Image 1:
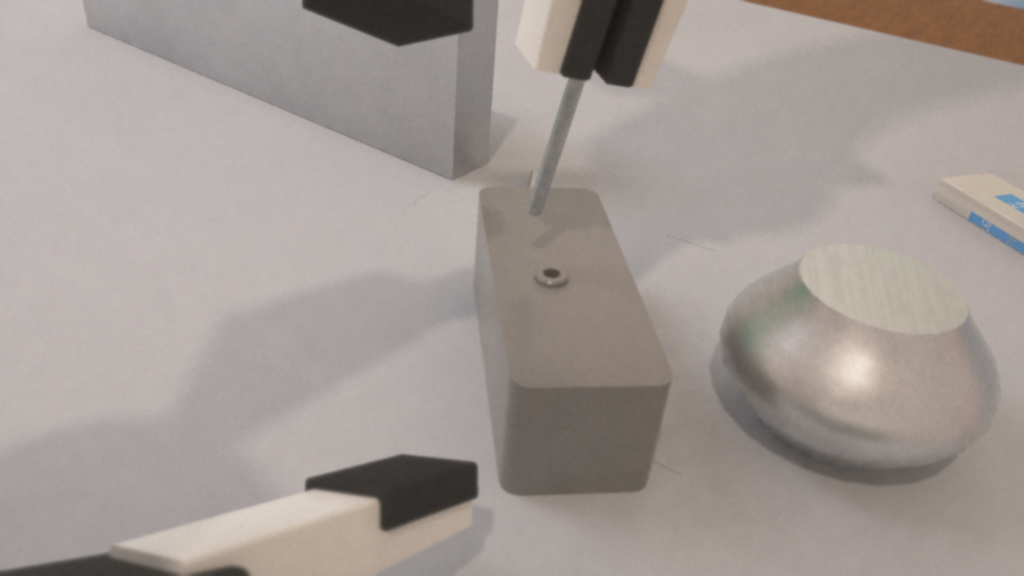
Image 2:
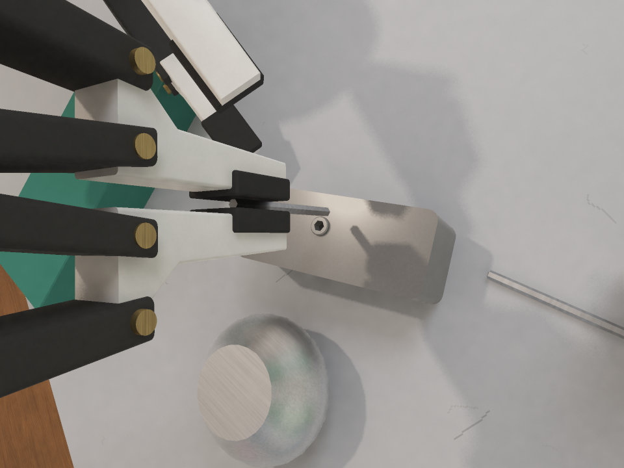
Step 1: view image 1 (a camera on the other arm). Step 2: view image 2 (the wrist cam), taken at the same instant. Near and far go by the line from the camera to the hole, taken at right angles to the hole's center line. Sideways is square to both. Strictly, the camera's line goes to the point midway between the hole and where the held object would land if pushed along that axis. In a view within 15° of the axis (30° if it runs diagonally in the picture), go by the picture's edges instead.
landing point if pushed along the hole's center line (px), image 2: [339, 218]
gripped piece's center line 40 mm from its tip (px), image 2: [248, 205]
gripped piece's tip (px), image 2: [326, 211]
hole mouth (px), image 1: [551, 273]
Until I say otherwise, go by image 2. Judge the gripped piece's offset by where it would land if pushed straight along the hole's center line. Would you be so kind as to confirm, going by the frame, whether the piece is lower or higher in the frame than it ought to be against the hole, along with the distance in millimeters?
Higher, 5 mm
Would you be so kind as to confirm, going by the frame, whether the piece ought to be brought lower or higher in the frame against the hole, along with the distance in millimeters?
Lower, 5 mm
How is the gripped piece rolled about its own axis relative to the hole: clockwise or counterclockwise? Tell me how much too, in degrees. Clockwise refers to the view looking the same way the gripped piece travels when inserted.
Hard to tell from this view: probably between 1 degree counterclockwise and 30 degrees counterclockwise. I'd look again from closer, or from another side.
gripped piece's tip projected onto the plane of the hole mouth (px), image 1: [529, 254]
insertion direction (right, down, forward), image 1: [-0.08, 0.83, 0.55]
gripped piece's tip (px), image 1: [533, 212]
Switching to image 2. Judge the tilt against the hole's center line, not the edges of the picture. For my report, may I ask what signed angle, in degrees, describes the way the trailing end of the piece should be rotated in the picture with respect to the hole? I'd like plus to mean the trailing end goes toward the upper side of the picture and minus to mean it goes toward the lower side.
+11°
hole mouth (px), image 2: [318, 225]
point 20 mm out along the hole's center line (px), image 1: [562, 183]
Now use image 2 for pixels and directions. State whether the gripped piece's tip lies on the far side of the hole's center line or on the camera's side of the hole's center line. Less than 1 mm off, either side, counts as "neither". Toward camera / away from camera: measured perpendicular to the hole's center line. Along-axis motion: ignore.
camera's side
